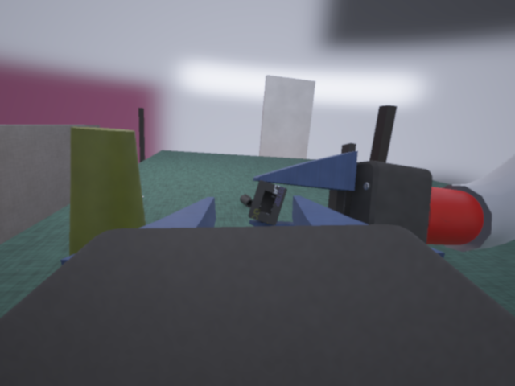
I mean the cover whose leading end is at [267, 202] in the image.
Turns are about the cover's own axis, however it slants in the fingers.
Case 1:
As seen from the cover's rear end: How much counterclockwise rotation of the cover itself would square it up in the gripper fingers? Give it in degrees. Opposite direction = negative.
-12
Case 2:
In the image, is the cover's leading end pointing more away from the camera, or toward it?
Toward
